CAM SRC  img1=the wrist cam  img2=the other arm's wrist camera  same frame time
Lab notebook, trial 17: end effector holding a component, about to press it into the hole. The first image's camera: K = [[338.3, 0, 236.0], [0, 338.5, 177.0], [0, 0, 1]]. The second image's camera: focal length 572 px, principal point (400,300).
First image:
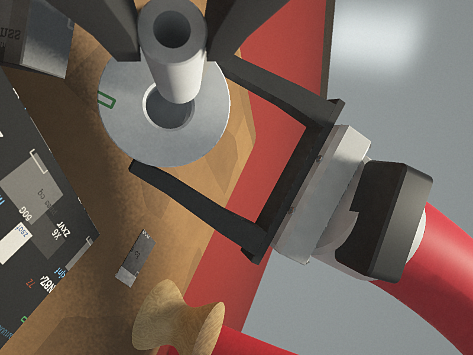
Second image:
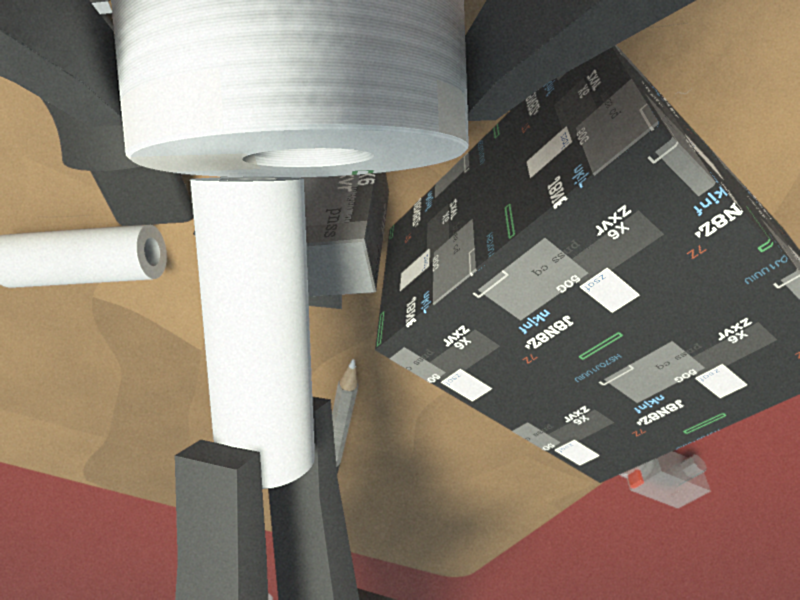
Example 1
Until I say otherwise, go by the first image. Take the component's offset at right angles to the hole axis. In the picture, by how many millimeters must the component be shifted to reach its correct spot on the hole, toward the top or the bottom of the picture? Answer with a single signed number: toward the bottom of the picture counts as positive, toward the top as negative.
+11 mm
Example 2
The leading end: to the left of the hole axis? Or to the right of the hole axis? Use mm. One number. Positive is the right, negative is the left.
4
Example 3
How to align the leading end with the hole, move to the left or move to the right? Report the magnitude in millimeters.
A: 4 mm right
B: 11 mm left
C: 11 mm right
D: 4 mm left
D
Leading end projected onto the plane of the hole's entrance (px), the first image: (177,82)
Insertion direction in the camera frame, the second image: [-0.05, -0.99, -0.11]
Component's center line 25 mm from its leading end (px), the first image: (176,65)
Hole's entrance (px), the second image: (309,158)
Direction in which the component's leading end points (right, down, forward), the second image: [0.00, -0.97, -0.25]
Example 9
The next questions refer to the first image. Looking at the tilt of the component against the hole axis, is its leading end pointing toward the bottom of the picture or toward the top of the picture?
Down
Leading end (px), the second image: (248,179)
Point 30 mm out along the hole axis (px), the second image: (319,314)
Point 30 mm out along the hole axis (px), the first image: (174,99)
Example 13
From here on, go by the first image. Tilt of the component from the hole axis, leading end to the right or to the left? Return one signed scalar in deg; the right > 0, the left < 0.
7
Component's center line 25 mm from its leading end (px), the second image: (256,305)
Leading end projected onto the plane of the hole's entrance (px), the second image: (247,161)
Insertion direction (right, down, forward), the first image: [-0.25, -0.12, 0.96]
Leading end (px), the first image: (178,81)
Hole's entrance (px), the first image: (169,105)
